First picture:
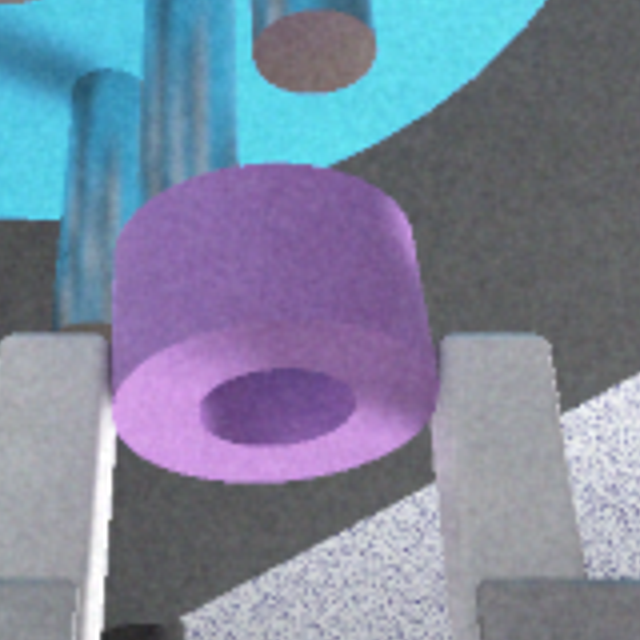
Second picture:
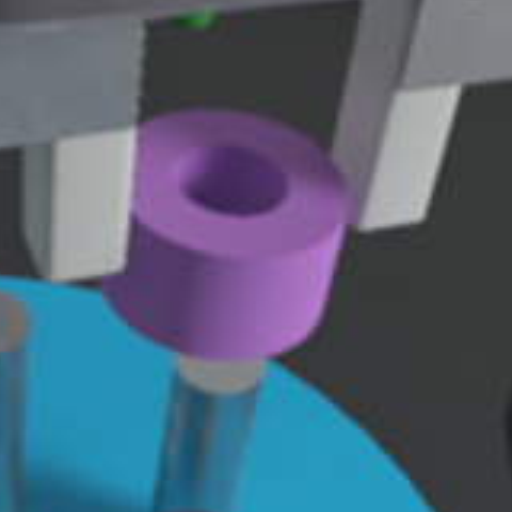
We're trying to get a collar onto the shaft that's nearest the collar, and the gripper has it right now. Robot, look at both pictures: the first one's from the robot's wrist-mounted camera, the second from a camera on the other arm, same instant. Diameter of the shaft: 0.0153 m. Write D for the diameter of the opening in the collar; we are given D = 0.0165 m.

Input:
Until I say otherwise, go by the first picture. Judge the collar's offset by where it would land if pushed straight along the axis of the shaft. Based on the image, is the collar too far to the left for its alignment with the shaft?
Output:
Yes

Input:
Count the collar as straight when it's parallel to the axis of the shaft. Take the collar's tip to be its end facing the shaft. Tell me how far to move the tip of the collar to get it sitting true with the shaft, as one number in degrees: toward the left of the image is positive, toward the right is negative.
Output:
-2°

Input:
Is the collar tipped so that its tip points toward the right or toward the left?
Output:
Its tip points toward the left.

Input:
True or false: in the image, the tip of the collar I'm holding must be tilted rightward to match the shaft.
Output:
True

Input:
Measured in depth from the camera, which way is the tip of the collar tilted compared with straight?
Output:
Away from the camera

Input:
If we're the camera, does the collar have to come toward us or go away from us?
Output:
toward us

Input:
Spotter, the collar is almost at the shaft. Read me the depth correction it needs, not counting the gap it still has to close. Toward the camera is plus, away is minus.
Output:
+5.9 mm
